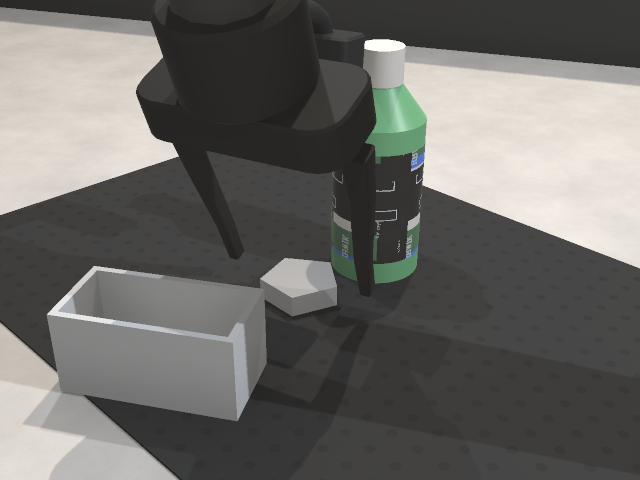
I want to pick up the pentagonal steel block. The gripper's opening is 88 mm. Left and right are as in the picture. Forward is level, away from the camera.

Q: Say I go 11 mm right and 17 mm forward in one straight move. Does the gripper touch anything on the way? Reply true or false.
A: true
